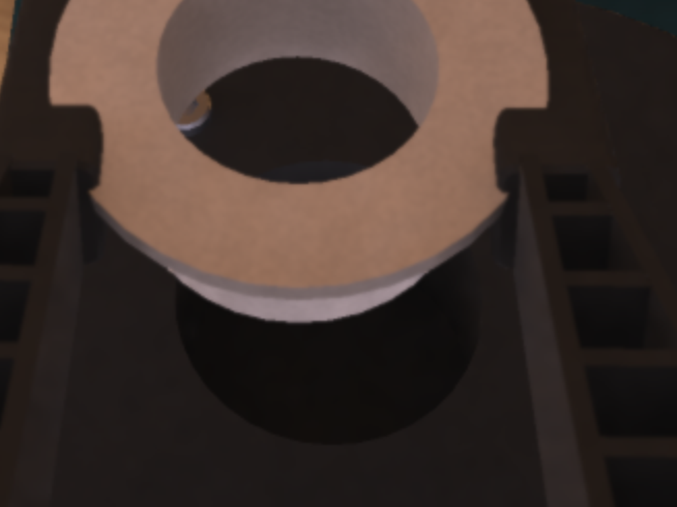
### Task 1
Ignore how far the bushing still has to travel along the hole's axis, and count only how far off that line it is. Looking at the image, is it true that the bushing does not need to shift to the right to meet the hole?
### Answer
No
